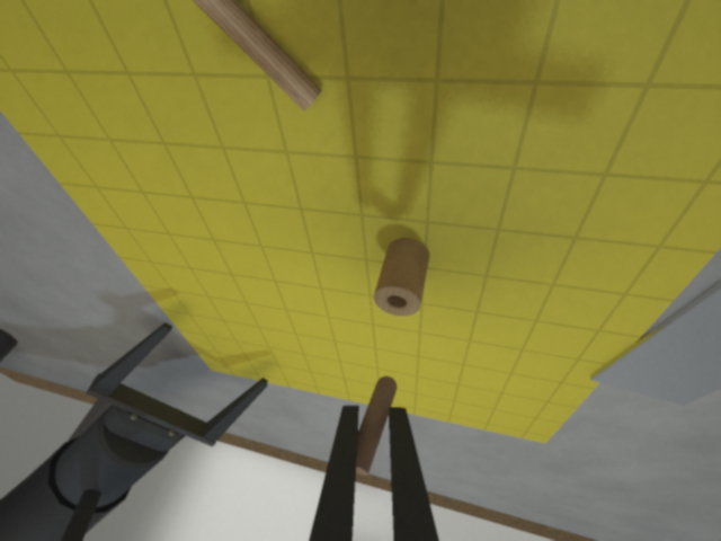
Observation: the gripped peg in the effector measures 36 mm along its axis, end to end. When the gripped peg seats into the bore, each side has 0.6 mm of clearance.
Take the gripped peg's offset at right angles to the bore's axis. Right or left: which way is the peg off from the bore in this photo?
It's off to the right.
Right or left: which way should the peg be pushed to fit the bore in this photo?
It should be pushed to the left.
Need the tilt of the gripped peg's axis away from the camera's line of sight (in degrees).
65
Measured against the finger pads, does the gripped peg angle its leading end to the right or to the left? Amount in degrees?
19° right
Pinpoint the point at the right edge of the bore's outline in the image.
(406, 304)
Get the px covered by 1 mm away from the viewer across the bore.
1.2
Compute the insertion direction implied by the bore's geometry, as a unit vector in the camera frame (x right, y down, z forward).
[0.25, -0.74, 0.62]
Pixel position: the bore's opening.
(396, 302)
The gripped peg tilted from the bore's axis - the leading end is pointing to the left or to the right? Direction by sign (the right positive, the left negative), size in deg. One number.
7
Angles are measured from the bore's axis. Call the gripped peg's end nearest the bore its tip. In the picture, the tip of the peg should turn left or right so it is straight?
left
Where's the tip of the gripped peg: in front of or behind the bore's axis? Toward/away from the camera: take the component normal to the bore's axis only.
in front
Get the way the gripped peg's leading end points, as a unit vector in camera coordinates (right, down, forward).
[0.36, -0.71, 0.61]
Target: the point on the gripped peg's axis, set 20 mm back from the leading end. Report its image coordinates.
(372, 425)
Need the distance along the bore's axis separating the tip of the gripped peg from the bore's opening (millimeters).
41.4
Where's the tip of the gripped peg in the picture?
(389, 377)
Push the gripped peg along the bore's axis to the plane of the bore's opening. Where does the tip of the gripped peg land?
(407, 296)
